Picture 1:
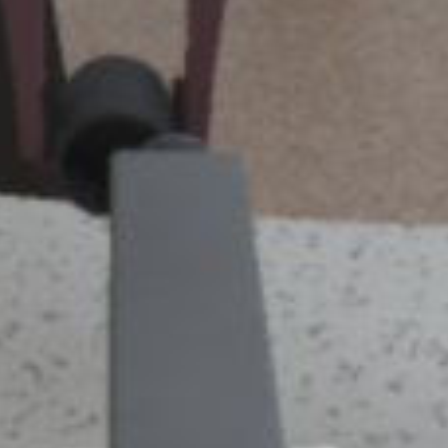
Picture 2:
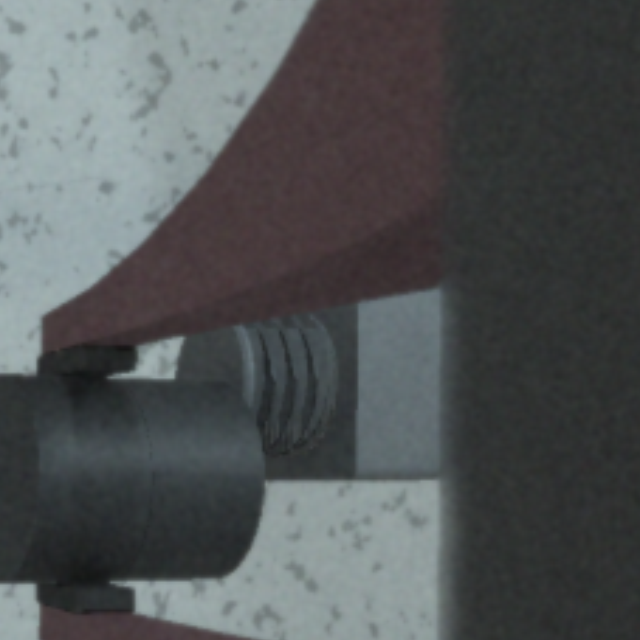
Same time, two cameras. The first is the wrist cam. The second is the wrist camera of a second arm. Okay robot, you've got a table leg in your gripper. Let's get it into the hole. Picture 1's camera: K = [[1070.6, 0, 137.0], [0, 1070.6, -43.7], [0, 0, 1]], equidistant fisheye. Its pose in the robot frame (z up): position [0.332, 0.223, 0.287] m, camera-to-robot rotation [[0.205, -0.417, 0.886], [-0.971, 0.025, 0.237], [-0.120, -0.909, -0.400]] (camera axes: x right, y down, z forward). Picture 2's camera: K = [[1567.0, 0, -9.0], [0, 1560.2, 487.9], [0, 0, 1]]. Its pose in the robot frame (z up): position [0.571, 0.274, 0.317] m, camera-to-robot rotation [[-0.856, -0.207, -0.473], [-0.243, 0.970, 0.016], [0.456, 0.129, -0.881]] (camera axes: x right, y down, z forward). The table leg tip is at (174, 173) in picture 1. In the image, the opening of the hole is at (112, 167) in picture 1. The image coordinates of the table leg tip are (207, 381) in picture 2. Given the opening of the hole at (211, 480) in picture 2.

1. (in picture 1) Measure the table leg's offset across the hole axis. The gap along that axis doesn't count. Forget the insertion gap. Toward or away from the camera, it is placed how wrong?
Too far away from the camera

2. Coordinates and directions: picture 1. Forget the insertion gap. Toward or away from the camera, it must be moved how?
Toward the camera

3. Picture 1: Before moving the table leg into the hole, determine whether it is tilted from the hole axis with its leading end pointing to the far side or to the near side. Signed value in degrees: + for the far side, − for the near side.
0

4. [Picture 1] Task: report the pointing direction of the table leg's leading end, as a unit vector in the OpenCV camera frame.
[0.00, -0.31, 0.95]

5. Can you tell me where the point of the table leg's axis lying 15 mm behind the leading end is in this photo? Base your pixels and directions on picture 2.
(329, 385)

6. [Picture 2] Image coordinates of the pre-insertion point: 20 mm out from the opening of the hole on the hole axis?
(373, 481)

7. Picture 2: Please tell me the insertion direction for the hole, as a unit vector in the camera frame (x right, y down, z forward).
[-0.93, 0.00, -0.37]

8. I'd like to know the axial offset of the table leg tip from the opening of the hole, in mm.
0.2

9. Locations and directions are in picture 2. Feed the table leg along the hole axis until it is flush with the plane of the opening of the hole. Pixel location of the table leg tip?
(206, 381)

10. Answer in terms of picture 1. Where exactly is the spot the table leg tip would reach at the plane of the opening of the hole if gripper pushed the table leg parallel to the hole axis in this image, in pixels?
(174, 172)
